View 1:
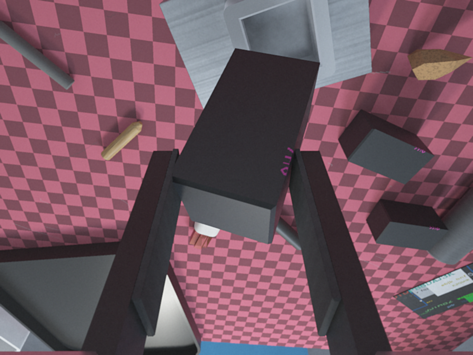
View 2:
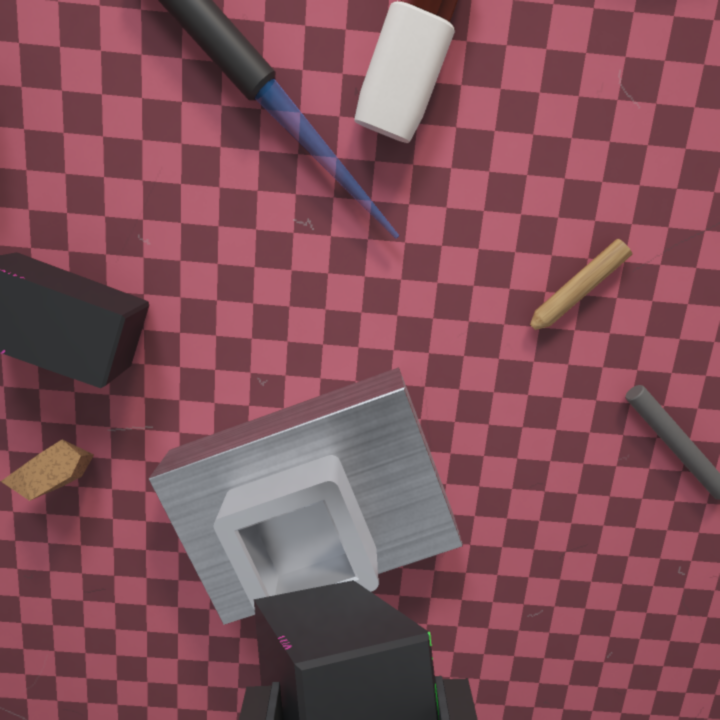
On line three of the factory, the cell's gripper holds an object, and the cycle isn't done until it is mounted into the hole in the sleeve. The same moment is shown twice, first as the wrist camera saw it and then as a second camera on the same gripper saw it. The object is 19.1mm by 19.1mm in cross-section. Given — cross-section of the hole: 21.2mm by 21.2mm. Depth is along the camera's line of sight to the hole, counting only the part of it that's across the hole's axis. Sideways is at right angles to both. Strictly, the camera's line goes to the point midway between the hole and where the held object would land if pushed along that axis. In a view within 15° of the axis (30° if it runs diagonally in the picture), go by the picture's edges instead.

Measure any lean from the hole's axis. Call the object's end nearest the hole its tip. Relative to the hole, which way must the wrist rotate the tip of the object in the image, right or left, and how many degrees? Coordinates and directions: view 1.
Left, 26 degrees

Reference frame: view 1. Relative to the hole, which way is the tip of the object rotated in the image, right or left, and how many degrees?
Right, 26 degrees

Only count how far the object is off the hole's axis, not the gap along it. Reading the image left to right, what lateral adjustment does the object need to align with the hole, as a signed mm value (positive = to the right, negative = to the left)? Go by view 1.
+5.2 mm

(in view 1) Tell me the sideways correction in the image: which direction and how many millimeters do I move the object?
Right, 5.2 mm

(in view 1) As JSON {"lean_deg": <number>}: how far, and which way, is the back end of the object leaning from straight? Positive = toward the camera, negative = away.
{"lean_deg": -14}

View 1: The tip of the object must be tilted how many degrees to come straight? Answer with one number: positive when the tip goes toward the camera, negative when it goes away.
-14°

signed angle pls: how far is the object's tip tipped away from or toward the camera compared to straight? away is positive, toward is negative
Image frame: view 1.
-14°

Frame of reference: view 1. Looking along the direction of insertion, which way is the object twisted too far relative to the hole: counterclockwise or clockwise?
clockwise

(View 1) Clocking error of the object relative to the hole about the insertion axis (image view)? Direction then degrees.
CW 18 deg
